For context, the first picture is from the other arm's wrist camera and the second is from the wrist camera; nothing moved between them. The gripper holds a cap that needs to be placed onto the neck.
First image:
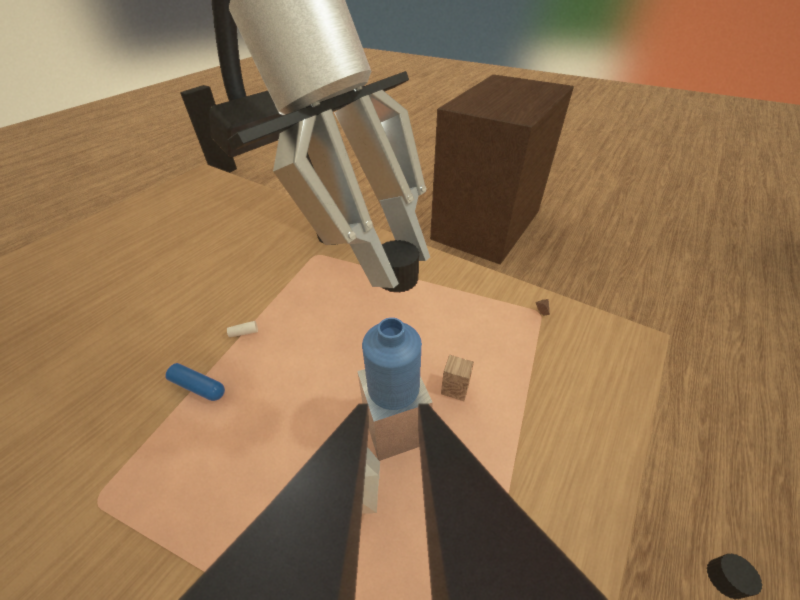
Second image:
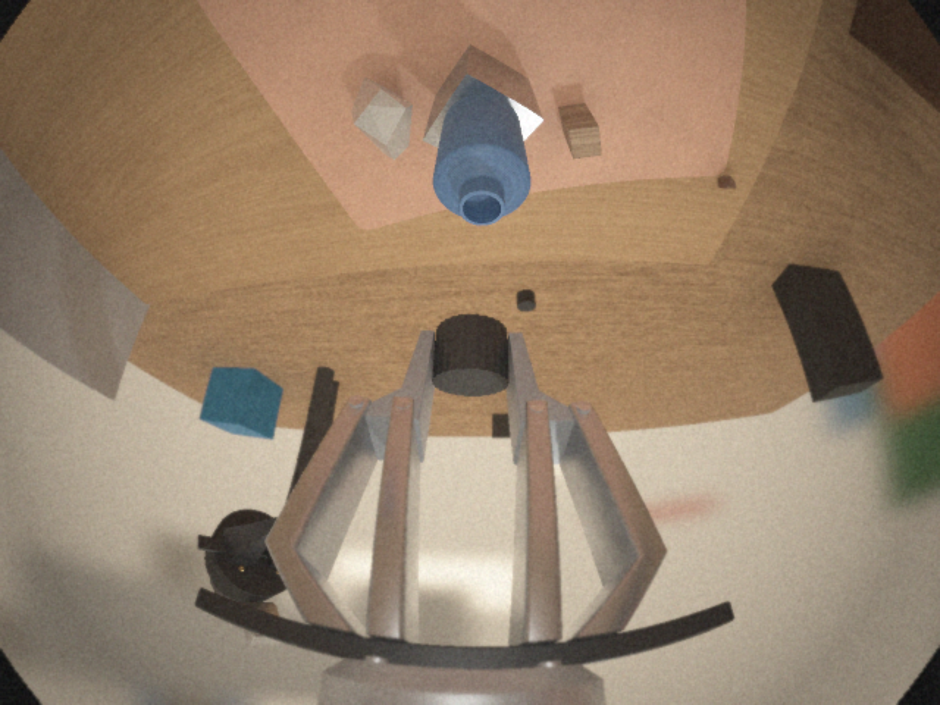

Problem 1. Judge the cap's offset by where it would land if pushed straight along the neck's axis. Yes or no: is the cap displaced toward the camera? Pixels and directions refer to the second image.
No
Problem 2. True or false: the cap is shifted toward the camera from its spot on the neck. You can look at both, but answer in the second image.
False
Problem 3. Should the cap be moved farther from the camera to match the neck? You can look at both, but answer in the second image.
No
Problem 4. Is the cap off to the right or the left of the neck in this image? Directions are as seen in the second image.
The left
